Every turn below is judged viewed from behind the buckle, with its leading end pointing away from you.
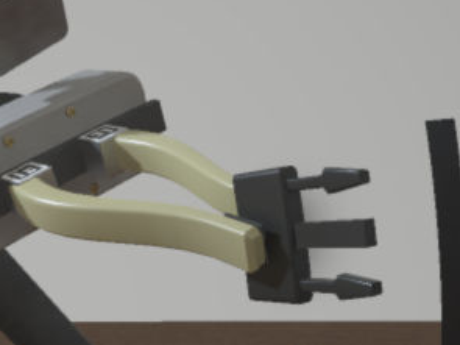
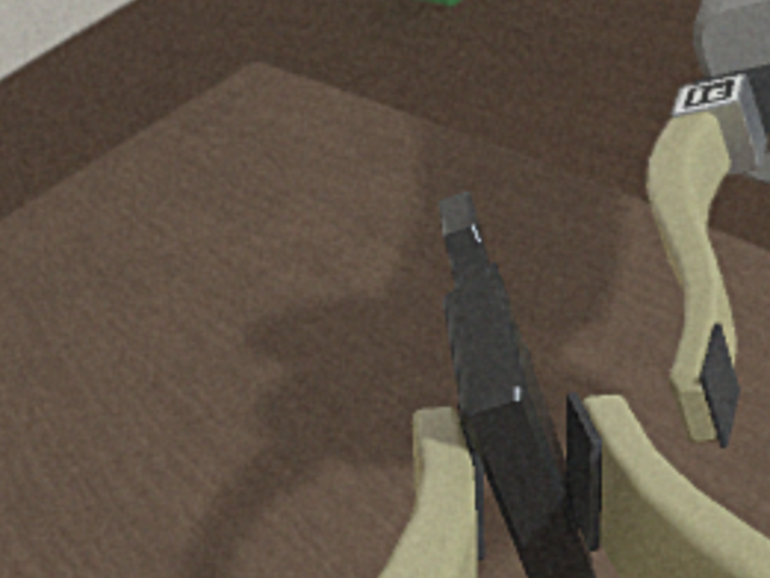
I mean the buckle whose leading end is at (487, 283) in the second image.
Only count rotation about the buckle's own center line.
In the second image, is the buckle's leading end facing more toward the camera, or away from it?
away
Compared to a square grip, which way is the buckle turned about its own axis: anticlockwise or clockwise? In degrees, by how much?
anticlockwise, 17.7°
